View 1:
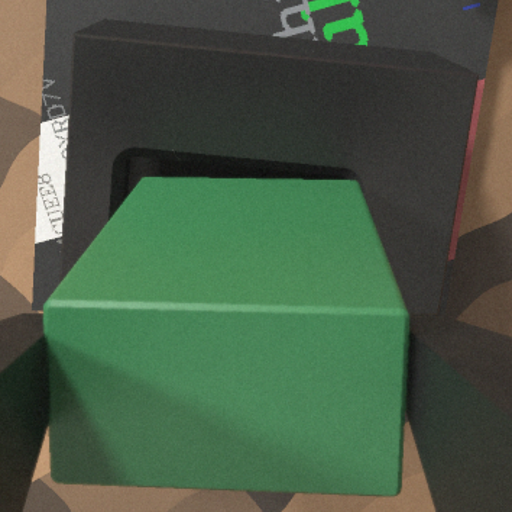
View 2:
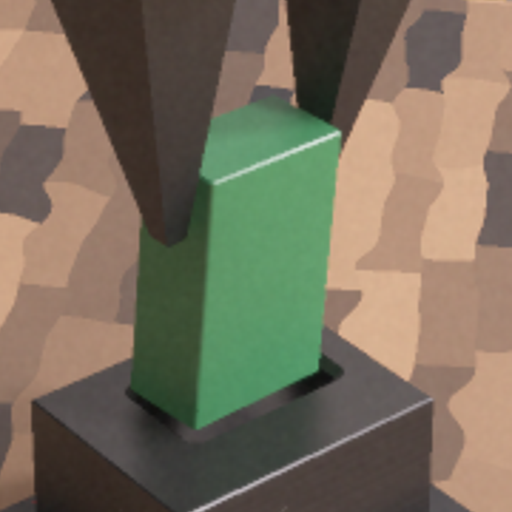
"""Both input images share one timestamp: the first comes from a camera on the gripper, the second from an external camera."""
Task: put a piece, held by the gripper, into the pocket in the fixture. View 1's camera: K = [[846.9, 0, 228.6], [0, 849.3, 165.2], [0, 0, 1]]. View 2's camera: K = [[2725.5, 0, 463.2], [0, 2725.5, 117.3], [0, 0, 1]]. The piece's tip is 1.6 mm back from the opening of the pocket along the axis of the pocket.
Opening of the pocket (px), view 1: x=232, y=232
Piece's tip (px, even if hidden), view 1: x=248, y=237
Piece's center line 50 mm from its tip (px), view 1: x=229, y=363
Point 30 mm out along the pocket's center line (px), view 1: x=232, y=300
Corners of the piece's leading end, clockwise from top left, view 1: x=143, y=179, x=356, y=182, x=352, y=294, x=145, y=289
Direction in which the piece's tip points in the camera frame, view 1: [0.07, -0.20, 0.98]
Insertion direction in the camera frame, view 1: [0.00, -0.23, 0.97]
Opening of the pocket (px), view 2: x=235, y=381
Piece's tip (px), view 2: x=225, y=380
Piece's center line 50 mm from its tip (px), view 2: x=241, y=176
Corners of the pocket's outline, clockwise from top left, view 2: x=130, y=390, x=273, y=327, x=338, y=372, x=194, y=439
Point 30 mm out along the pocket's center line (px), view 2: x=235, y=263
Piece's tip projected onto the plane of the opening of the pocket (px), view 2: x=225, y=386
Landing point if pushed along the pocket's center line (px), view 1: x=248, y=234

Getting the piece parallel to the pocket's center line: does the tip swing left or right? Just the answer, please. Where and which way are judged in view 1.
Left

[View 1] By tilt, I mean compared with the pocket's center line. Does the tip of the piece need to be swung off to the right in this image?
No.

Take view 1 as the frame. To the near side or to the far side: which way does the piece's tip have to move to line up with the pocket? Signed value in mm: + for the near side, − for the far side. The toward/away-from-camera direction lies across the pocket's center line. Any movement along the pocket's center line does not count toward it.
0.4

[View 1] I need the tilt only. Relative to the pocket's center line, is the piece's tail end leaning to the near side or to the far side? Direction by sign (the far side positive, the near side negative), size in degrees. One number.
-2

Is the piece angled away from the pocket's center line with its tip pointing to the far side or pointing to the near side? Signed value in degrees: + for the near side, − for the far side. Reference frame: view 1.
-2

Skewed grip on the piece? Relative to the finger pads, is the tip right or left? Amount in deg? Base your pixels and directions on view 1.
Right, 4°

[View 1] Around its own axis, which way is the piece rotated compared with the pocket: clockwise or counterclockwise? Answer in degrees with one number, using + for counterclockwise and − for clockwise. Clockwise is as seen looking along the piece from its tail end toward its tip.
6

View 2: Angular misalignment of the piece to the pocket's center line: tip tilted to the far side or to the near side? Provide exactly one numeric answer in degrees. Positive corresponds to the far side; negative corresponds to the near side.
-1
